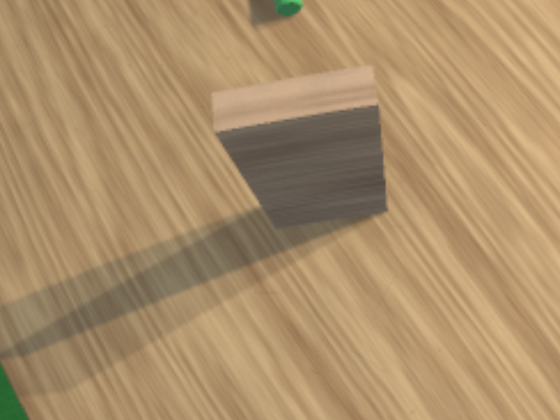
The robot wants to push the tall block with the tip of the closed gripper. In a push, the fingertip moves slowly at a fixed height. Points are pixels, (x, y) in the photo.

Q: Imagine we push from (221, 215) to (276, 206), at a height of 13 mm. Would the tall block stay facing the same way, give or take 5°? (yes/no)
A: yes
